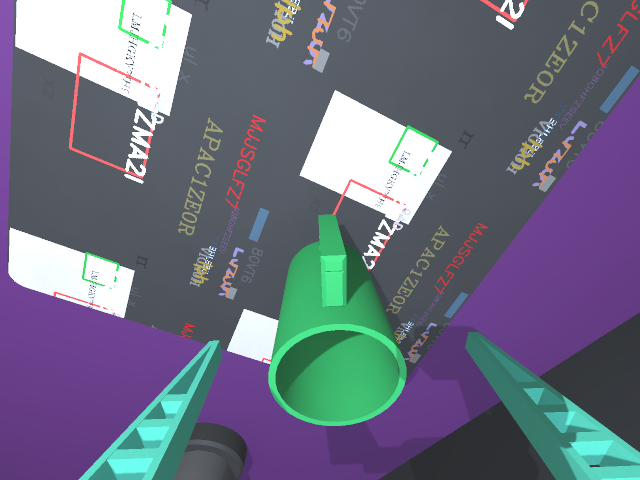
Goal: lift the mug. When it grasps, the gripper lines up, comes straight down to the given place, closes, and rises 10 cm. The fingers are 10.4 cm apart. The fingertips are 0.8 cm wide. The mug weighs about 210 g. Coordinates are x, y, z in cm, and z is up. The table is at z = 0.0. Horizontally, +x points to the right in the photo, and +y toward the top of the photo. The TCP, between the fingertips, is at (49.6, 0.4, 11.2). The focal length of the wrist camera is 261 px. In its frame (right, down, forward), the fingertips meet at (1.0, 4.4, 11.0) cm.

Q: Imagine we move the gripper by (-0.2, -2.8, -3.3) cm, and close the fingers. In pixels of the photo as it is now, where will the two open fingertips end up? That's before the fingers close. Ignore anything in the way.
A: (244, 342) and (423, 336)

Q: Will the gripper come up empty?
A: No.
